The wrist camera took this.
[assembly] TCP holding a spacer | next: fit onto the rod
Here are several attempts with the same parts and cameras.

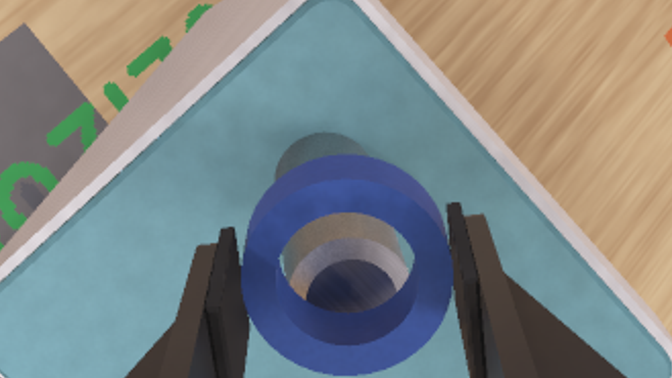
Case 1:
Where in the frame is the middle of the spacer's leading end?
(346, 250)
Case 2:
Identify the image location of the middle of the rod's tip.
(351, 302)

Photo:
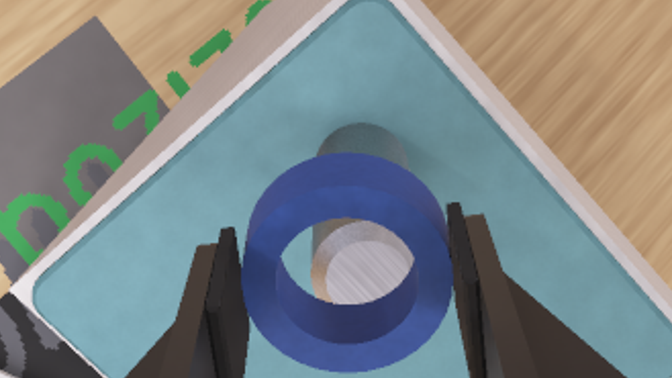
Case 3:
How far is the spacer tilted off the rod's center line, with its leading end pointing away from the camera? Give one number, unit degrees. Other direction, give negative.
-6.0
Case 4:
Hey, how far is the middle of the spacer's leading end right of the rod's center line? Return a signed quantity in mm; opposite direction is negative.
-2.1
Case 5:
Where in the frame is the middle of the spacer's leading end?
(348, 244)
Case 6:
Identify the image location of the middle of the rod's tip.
(368, 280)

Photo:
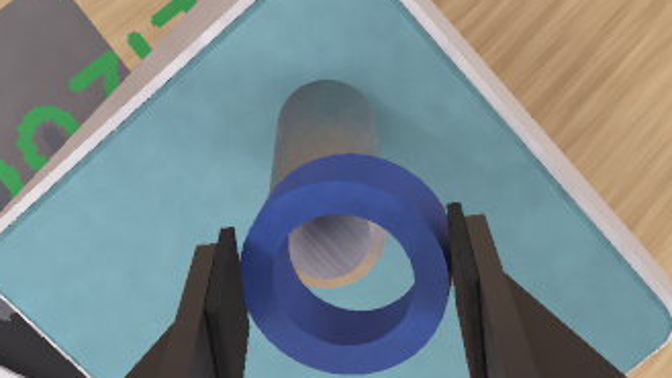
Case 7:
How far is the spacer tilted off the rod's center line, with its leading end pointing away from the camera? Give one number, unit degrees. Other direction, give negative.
-2.1
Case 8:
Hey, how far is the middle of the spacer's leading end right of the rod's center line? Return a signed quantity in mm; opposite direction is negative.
3.4
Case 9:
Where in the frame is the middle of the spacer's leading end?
(355, 248)
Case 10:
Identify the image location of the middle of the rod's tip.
(325, 237)

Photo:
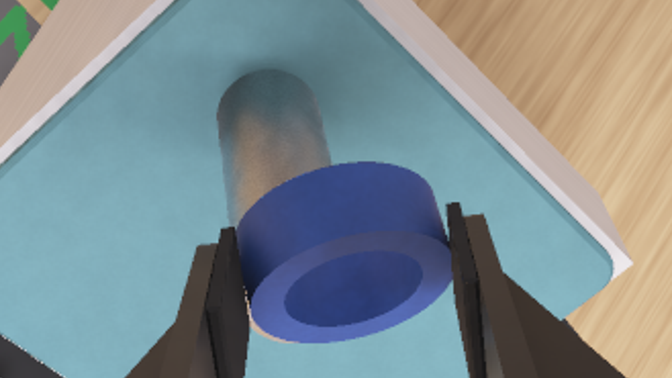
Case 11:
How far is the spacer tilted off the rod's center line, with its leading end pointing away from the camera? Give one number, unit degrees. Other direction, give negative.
-25.2
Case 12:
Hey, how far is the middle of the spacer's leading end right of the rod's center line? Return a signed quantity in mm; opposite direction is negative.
5.5
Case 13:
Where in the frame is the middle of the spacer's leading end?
(335, 221)
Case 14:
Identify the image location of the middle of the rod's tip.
(300, 304)

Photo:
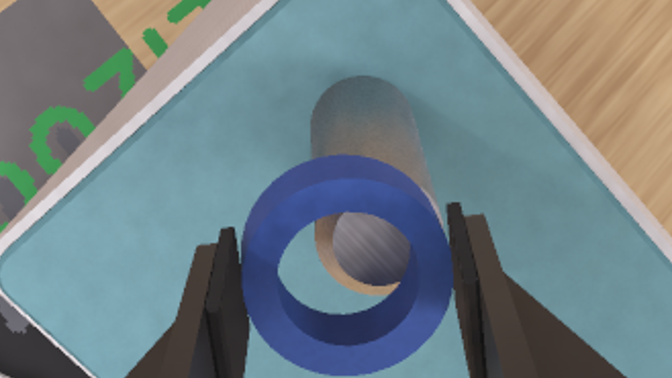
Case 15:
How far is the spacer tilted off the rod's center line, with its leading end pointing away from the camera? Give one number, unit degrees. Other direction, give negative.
0.1
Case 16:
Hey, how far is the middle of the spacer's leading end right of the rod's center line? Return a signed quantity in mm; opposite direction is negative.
-4.3
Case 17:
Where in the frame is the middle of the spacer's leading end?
(342, 251)
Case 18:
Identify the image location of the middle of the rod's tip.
(380, 241)

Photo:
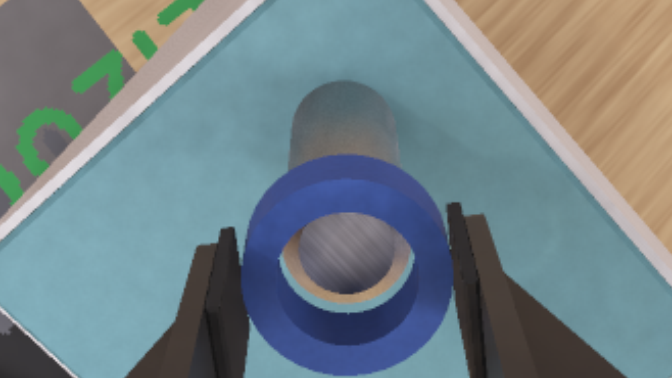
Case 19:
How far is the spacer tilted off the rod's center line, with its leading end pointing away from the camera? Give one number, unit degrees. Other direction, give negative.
0.0
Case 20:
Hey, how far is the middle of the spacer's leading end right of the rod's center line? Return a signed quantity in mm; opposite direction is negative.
0.0
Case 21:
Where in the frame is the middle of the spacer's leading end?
(346, 250)
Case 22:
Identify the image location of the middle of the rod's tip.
(346, 249)

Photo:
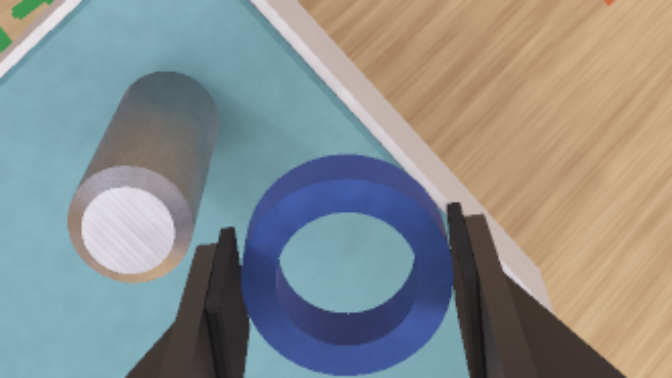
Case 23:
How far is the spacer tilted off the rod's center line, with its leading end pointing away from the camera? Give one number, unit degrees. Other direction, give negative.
0.0
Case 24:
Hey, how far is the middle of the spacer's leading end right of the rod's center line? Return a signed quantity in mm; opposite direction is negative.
24.3
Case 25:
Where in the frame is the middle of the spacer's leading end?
(346, 250)
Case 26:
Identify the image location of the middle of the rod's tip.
(128, 231)
